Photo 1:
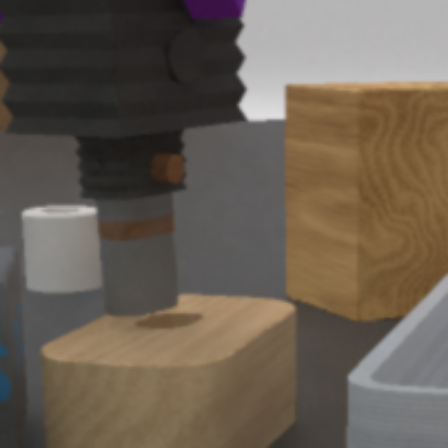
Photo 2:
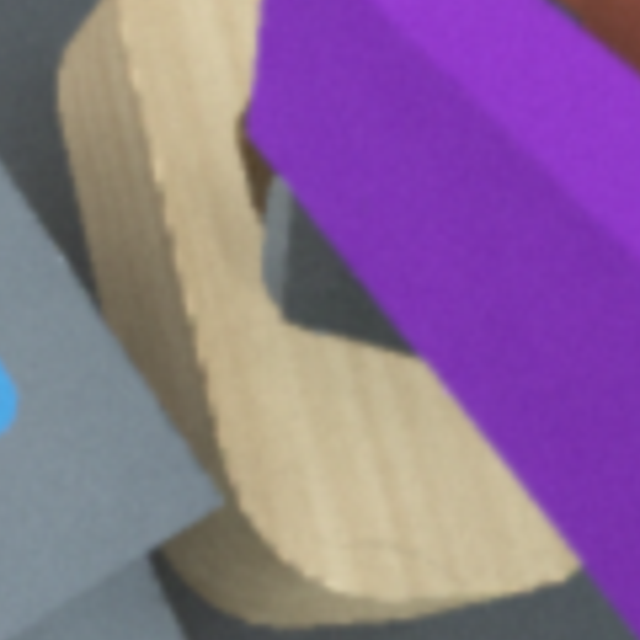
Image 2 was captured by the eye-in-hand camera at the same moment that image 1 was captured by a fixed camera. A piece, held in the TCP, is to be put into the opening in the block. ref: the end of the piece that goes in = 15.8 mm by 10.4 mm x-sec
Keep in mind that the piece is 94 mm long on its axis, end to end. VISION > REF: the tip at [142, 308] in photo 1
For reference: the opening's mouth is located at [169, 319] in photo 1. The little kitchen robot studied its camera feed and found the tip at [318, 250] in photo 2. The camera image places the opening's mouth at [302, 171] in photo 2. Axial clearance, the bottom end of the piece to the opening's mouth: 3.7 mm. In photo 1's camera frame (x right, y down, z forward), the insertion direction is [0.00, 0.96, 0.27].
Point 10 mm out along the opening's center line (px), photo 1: [168, 269]
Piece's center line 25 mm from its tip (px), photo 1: [133, 175]
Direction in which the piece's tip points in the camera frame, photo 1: [0.03, 0.96, 0.29]
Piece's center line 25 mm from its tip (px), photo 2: [435, 170]
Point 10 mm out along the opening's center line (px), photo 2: [343, 137]
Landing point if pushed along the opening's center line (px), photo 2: [302, 261]
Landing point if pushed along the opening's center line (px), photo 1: [142, 327]
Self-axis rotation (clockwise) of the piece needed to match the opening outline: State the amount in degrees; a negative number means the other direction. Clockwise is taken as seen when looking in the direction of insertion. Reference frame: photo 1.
-20
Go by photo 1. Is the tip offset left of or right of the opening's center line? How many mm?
5.2 mm left
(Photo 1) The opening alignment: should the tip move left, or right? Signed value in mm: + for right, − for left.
+5.2
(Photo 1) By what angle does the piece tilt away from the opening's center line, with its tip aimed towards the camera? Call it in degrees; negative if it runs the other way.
-1
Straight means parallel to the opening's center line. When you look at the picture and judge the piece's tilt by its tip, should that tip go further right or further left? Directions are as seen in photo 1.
The tip should go further left.
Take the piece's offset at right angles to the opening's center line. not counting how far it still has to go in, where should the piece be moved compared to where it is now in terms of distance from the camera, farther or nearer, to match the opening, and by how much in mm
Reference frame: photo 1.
farther, 6.9 mm
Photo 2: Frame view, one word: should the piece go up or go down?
up
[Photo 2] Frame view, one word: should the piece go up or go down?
up
